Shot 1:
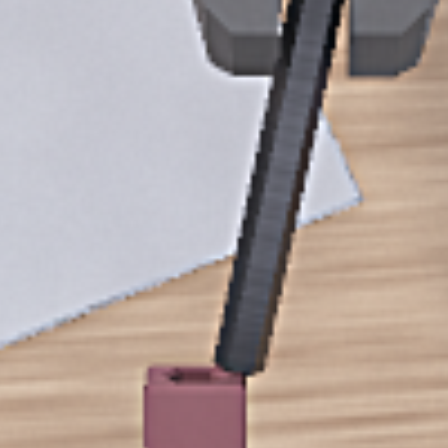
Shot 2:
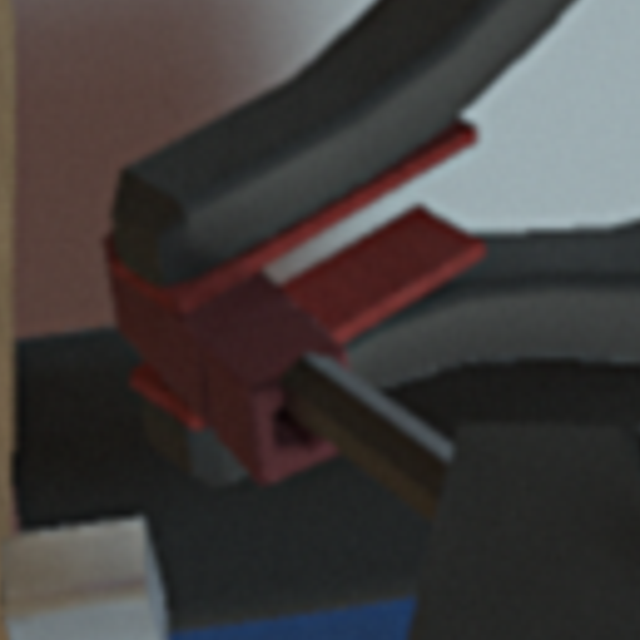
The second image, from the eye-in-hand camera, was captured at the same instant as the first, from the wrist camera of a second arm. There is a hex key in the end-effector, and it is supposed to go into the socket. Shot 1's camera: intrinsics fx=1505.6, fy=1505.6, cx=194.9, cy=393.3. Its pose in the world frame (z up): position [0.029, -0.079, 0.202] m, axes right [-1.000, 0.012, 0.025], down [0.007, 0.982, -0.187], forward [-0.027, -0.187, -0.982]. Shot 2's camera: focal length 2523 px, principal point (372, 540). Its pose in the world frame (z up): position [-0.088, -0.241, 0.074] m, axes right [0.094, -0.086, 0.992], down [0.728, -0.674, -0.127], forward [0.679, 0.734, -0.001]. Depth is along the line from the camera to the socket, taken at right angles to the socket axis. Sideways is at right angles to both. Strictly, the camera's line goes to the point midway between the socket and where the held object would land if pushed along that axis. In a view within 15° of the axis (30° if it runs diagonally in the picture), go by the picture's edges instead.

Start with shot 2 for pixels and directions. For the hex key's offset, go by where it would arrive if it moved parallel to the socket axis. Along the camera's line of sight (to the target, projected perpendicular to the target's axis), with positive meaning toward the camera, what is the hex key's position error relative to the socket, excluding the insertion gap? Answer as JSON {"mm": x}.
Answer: {"mm": 3.3}
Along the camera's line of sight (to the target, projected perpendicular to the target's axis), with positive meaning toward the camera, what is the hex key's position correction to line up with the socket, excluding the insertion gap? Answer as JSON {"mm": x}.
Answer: {"mm": -3.3}
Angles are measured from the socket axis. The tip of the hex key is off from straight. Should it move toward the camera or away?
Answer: toward
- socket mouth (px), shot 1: (195, 375)
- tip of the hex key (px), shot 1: (238, 369)
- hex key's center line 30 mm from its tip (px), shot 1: (310, 28)
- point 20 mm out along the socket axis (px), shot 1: (195, 148)
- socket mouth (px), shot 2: (304, 420)
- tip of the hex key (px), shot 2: (305, 381)
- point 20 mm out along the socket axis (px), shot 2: (458, 581)
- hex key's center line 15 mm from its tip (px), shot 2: (414, 463)
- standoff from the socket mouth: 0.5 mm
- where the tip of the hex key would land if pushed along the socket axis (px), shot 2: (301, 377)
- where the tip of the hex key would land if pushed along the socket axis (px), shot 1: (238, 375)
